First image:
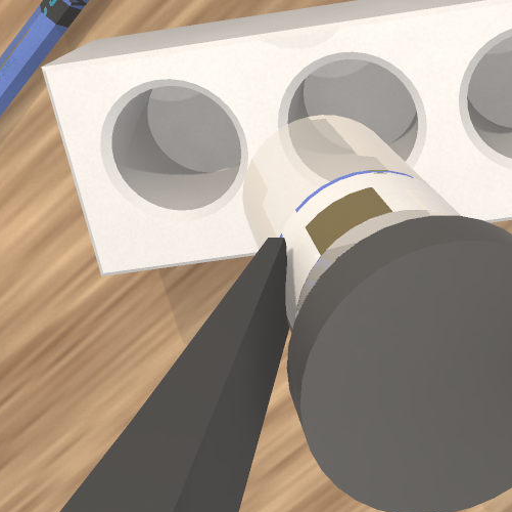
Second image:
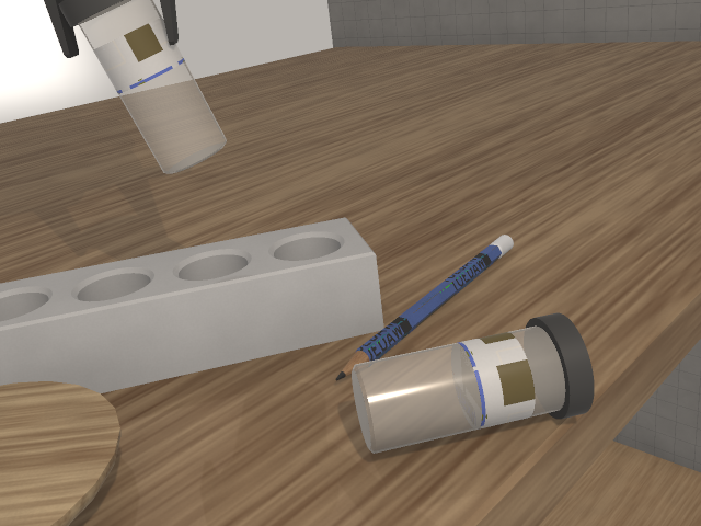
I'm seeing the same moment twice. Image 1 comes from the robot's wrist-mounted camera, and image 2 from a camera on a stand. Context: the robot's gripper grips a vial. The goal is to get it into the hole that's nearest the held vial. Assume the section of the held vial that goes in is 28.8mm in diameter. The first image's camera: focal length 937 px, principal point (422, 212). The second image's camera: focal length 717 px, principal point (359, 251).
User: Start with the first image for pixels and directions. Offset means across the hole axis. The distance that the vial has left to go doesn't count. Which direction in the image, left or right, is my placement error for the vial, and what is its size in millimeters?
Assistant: Left, 2 mm

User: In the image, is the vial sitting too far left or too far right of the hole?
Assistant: Left

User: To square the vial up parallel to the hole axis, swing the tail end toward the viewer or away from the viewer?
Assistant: away

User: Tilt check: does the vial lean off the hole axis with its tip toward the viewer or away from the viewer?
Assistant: away

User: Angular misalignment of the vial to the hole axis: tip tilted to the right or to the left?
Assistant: left
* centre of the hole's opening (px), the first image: (352, 126)
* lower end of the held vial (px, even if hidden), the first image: (321, 191)
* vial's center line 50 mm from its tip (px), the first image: (397, 303)
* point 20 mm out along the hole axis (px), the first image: (345, 150)
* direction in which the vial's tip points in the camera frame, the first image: [-0.30, -0.32, 0.90]
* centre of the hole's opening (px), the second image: (212, 263)
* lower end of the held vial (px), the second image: (196, 158)
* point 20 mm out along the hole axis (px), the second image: (203, 220)
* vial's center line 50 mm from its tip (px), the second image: (132, 42)
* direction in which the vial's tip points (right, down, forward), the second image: [0.40, 0.83, 0.38]
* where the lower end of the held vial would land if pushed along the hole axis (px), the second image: (217, 263)
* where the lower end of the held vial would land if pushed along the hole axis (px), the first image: (342, 125)

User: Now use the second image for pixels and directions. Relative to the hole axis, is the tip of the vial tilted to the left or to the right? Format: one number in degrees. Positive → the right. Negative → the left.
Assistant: +17

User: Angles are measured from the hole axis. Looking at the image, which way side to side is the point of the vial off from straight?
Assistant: Right
